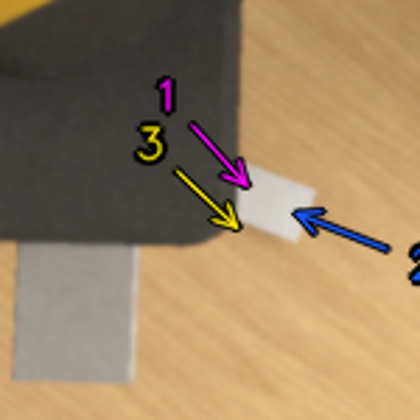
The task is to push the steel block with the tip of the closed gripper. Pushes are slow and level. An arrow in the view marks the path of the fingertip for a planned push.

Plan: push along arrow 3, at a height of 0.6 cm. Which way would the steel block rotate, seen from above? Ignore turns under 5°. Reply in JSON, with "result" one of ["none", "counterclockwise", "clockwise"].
{"result": "counterclockwise"}
